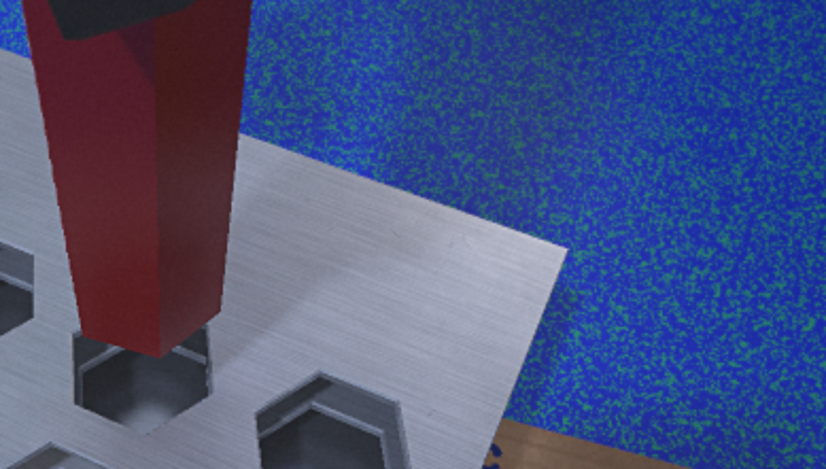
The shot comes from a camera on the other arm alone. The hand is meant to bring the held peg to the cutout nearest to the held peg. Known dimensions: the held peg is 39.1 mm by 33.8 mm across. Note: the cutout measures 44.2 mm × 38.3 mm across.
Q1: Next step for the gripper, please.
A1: Tilt the held peg's upper end 2.2 degrees left, pivoting on its bottom. Twist it 8.3 degrees clockwise, as seen from its upper end. Move the held peg 3 mm left and 2 mm toward the camera. Then guide it straight in.
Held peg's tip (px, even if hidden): (144, 293)
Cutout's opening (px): (140, 362)
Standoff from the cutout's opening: 29 mm
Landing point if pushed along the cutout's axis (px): (151, 355)
